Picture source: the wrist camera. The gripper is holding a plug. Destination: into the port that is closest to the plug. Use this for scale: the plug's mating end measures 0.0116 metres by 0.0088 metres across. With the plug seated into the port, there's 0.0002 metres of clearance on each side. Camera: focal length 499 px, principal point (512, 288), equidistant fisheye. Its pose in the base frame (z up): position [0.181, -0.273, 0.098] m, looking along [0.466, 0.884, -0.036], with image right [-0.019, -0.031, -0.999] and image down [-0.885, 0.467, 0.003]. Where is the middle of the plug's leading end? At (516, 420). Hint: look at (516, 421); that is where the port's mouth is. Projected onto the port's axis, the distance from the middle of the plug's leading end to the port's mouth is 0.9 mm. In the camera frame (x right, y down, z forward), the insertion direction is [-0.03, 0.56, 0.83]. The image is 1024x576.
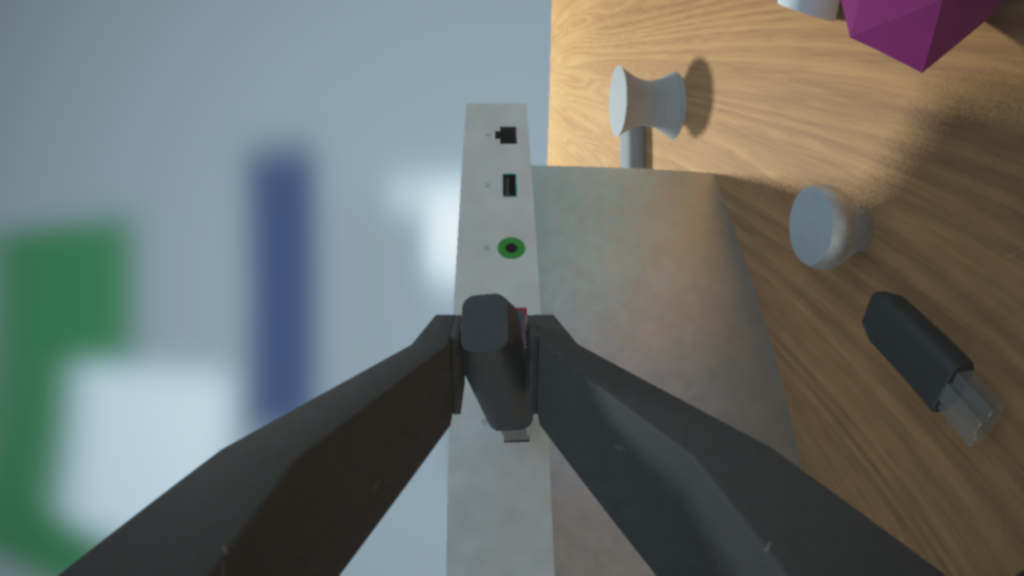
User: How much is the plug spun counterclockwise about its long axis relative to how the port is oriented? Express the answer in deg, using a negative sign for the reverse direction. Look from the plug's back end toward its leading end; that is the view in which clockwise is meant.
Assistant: 0
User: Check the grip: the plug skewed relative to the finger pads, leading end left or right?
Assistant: Right
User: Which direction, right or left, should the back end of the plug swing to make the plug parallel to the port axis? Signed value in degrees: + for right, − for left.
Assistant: 8
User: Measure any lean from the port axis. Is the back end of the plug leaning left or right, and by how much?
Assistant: Left, 8°
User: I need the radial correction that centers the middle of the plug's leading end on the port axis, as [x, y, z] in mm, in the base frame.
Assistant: [0.0, 0.0, 0.1]
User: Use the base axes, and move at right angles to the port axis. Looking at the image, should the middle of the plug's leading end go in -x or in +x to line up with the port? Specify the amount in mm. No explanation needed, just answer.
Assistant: 0 mm
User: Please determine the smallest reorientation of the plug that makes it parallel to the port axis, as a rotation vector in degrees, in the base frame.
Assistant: [8, 1, -1]
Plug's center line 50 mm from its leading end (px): (488, 334)
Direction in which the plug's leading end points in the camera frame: [0.12, 0.56, 0.82]
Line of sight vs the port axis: 19°
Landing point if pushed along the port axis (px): (516, 421)
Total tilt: 8°
